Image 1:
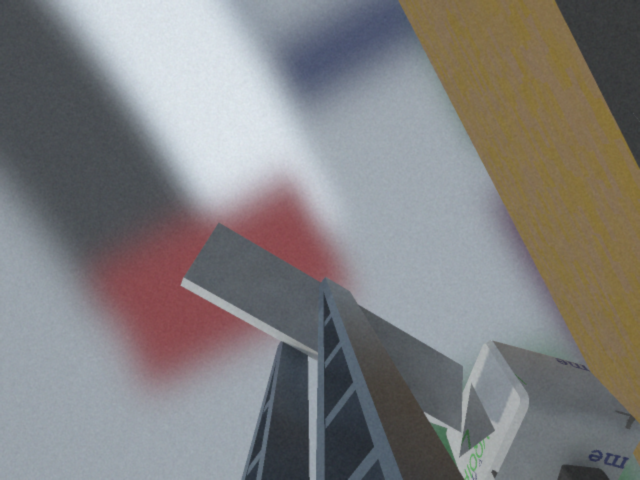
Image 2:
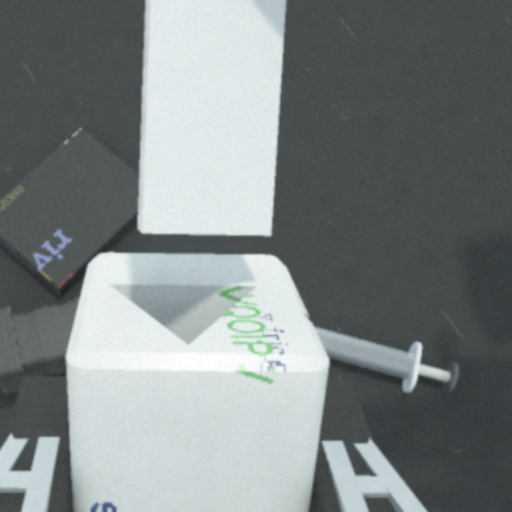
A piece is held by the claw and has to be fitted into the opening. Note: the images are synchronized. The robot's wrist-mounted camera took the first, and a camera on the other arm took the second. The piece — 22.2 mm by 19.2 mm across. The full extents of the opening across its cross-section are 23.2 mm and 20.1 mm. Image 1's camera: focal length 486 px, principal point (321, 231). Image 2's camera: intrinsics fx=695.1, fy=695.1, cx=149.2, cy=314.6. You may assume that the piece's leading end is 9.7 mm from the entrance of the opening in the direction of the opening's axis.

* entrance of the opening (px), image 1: (474, 423)
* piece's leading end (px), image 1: (448, 405)
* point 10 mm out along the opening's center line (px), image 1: (443, 415)
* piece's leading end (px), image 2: (183, 232)
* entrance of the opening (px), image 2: (184, 302)
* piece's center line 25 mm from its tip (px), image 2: (191, 52)
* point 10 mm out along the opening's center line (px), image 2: (186, 237)
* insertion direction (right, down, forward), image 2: [-0.01, 0.90, 0.43]
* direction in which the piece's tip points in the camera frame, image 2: [-0.04, 0.99, 0.15]
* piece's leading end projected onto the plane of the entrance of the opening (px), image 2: (181, 293)
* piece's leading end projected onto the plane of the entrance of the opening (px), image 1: (478, 412)
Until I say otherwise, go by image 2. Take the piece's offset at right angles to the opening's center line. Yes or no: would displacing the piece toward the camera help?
Yes
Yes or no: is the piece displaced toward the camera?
No
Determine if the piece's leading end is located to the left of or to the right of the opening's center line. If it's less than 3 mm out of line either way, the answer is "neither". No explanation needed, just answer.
neither
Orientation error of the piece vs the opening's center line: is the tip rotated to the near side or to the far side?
near side
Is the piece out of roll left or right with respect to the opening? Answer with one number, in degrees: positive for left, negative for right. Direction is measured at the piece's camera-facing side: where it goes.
27.6
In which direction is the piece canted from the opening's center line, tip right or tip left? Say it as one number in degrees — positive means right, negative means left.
-0.7
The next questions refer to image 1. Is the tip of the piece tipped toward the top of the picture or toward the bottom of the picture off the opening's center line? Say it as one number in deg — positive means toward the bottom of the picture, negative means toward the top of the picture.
13.3
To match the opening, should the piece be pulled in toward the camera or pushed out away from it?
Pushed out
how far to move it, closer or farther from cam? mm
farther, 1.6 mm
